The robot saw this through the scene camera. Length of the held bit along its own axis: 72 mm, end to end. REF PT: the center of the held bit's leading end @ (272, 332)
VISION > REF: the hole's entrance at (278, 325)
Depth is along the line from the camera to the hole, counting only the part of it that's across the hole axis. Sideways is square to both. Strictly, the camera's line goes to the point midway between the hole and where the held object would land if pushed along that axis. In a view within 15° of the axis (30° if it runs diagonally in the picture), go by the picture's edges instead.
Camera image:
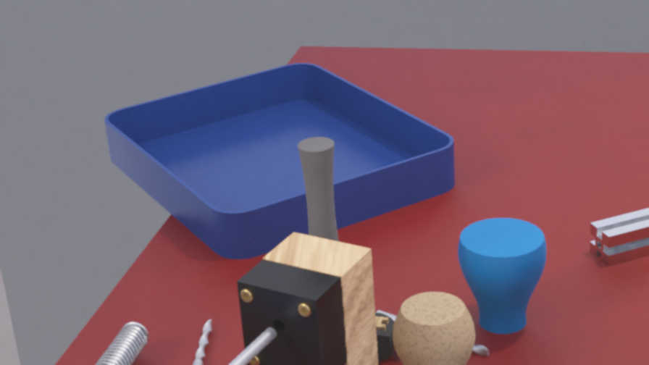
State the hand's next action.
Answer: It's lined up and straight, so guide it straight in.
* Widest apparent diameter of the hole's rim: 13 px
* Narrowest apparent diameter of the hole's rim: 9 px
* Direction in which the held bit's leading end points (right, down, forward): [0.50, -0.40, 0.77]
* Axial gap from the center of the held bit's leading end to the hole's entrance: 5.5 mm
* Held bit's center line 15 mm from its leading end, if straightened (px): (253, 349)
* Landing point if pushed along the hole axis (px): (278, 325)
